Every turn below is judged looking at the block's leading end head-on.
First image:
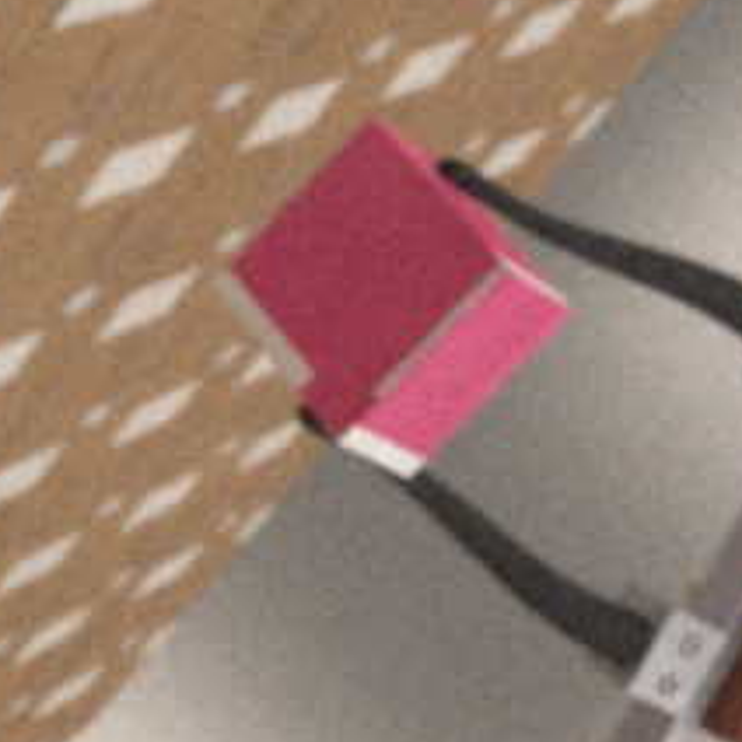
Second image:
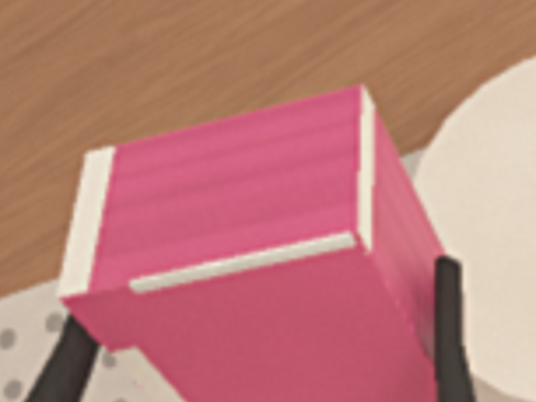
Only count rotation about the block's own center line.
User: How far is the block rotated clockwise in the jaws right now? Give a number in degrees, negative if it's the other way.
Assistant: 18
